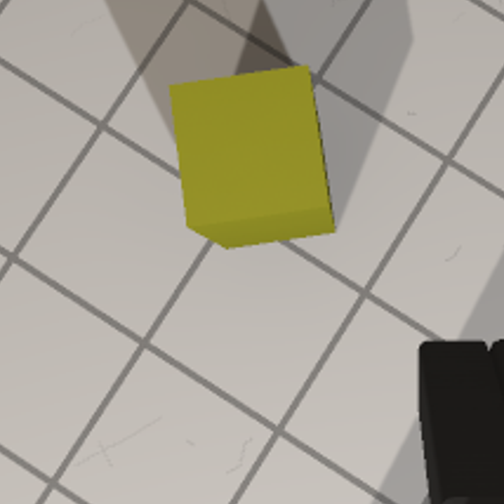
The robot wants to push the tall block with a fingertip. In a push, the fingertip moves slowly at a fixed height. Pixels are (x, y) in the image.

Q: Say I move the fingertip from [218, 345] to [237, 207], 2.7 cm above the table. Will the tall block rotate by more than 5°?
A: Yes.
